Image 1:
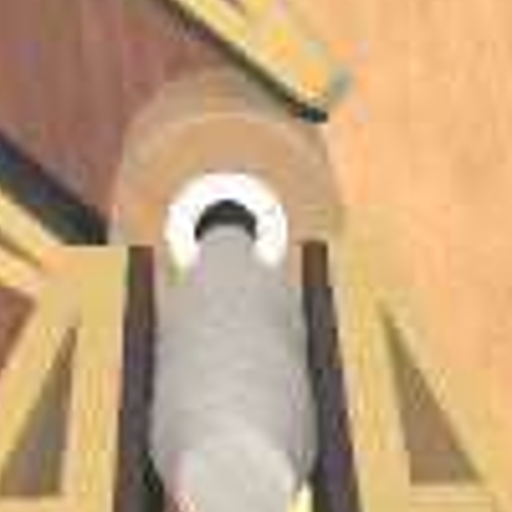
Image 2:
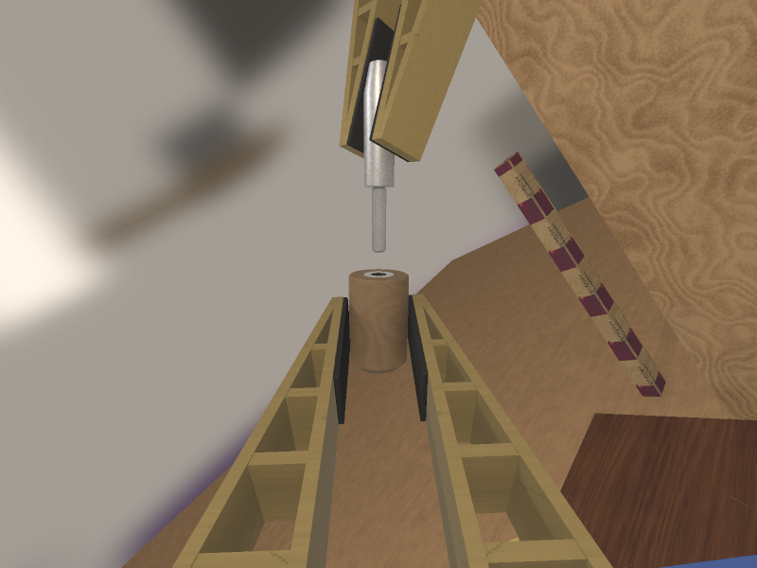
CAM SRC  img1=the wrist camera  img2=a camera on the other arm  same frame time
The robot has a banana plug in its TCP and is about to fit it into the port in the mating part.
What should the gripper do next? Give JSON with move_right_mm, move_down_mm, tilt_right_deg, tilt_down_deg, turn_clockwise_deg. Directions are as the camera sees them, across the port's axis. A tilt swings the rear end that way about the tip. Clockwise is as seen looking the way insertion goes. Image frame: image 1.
{"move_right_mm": 0.0, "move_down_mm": 0.0, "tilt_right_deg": 0, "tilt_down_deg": 0, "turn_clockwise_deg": 0}
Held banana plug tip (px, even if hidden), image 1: [227, 251]
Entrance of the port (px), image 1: [226, 231]
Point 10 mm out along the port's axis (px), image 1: [227, 262]
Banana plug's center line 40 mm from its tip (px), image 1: [233, 430]
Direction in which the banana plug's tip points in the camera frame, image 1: [0.00, -0.14, 0.99]
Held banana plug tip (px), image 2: [378, 251]
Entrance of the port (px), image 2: [378, 274]
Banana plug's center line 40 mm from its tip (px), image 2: [379, 99]
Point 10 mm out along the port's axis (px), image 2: [378, 239]
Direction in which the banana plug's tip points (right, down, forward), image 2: [0.00, 0.97, 0.23]
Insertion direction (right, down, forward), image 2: [0.00, 0.97, 0.23]
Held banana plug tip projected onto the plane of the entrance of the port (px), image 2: [378, 274]
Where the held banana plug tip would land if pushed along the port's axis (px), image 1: [226, 231]
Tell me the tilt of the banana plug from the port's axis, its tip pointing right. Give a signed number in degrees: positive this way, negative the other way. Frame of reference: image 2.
0
